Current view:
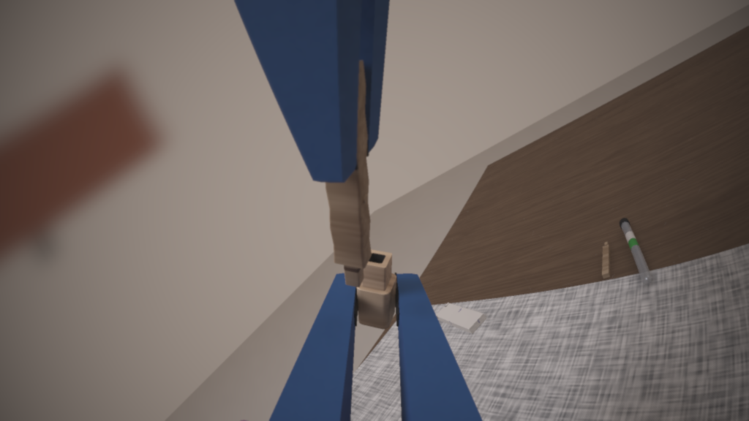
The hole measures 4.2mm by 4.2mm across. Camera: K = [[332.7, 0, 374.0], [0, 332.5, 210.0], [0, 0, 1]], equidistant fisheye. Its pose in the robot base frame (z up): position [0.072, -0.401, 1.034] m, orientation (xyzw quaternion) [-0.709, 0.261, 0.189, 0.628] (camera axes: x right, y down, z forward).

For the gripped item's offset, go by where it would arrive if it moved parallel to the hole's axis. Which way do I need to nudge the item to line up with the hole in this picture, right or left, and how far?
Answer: Right, 6.0 mm
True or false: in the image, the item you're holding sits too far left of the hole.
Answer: True
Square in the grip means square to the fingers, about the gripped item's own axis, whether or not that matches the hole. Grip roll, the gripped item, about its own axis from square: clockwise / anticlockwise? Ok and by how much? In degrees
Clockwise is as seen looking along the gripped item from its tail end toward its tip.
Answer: Can't tell exactly from this view: somewhere between 28° clockwise and 3° anticlockwise. A closer look or another angle would help.
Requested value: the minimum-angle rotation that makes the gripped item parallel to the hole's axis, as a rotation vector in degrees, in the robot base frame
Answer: [-3, 1, 2]
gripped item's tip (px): (354, 281)
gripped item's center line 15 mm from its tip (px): (350, 232)
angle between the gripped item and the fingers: 6°
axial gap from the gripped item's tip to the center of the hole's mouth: 2.8 mm
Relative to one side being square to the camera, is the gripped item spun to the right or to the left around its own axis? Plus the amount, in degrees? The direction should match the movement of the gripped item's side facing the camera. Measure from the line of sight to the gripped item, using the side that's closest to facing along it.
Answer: Hard to tell from this view: probably between 32° left and 1° left. I'd look again from closer, or from another side.
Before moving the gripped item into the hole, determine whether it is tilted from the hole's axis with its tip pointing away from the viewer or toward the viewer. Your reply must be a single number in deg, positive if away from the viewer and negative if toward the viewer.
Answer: 4
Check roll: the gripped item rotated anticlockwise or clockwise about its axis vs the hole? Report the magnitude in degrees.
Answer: Hard to tell from this view: probably between 12° clockwise and 19° anticlockwise. I'd look again from closer, or from another side.
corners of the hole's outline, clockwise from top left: (372, 252), (385, 255), (381, 263), (367, 261)
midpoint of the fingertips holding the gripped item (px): (350, 162)
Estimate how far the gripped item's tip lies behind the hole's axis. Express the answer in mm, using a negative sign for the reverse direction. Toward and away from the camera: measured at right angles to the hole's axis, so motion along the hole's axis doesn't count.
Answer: -13.4
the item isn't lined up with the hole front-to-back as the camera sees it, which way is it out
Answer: forward, toward the camera
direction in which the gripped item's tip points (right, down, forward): [0.02, 0.85, 0.52]
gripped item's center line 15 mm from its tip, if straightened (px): (352, 230)
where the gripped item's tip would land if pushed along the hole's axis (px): (355, 289)
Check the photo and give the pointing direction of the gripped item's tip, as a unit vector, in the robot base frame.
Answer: [-0.47, 0.45, -0.76]
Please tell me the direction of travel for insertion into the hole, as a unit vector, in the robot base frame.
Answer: [-0.50, 0.40, -0.77]
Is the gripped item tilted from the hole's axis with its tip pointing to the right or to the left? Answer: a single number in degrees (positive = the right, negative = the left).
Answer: 1
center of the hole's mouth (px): (376, 258)
